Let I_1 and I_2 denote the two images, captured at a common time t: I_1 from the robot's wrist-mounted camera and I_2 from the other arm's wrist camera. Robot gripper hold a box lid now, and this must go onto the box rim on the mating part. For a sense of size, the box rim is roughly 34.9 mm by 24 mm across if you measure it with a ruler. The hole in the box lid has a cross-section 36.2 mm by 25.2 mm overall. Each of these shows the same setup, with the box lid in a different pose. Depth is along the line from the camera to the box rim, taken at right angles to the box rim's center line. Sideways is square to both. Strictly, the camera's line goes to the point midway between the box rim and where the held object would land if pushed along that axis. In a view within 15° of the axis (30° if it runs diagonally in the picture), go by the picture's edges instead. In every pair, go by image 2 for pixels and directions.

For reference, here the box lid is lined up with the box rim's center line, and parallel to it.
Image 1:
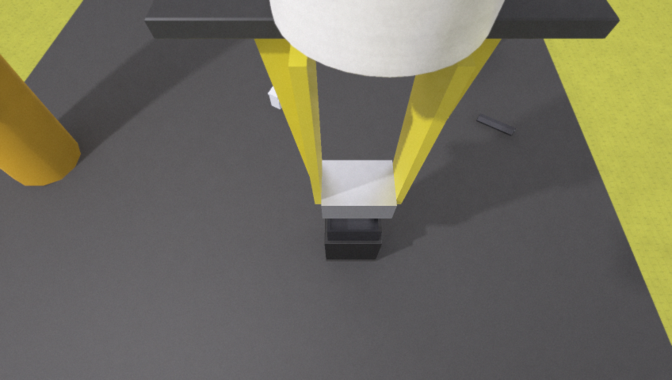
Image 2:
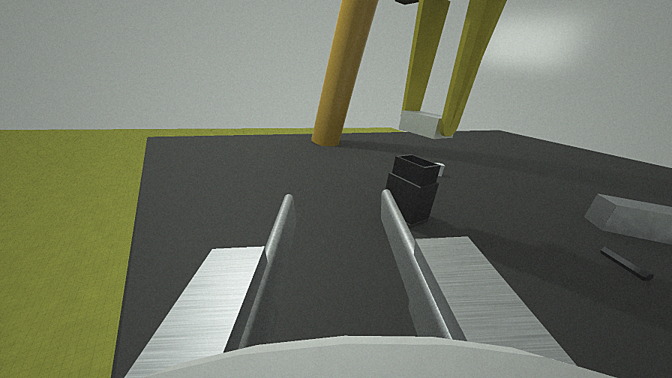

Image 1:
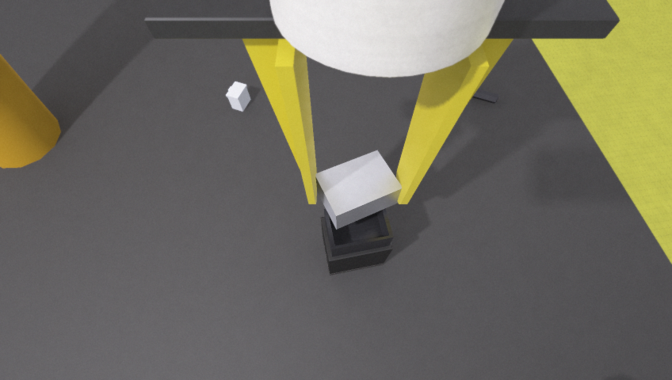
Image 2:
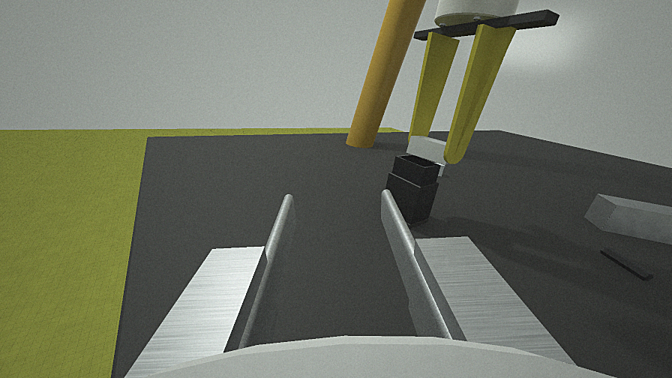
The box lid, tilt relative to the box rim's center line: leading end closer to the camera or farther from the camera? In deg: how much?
closer, 4°
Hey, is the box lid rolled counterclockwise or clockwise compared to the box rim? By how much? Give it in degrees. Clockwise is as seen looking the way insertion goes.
counterclockwise, 14°
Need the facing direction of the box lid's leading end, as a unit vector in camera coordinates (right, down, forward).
[-0.18, 0.92, 0.36]

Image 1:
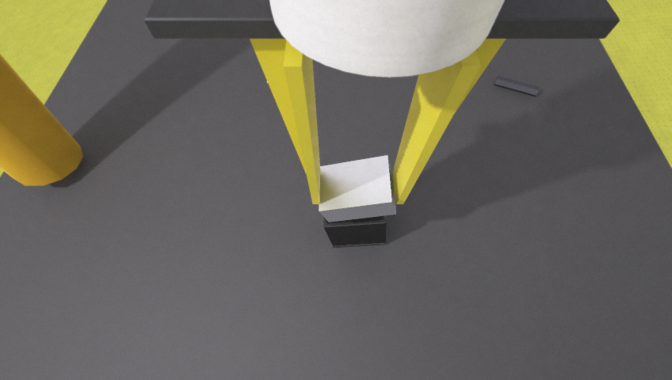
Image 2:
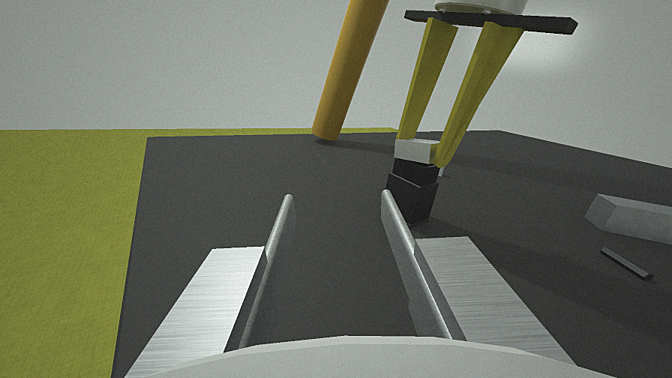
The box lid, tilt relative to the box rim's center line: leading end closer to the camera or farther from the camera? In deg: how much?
closer, 5°
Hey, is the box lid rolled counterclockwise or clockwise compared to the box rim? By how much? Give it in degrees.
clockwise, 1°
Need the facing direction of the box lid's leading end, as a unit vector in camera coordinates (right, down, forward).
[-0.01, 0.96, 0.28]

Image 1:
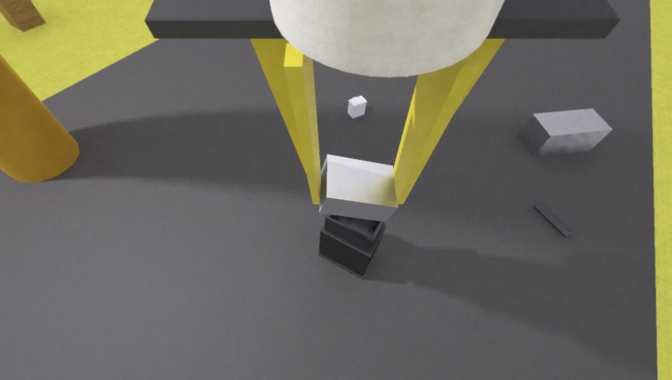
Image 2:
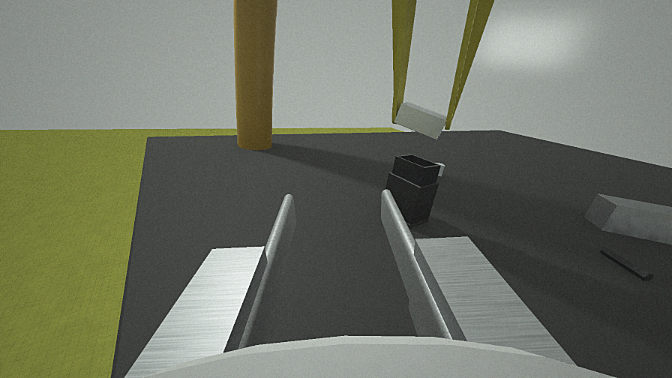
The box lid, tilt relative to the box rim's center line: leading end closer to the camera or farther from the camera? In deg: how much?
farther, 3°
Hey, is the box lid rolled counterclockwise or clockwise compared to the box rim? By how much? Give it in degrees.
counterclockwise, 29°
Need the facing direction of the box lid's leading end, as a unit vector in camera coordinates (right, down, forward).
[-0.27, 0.83, 0.49]
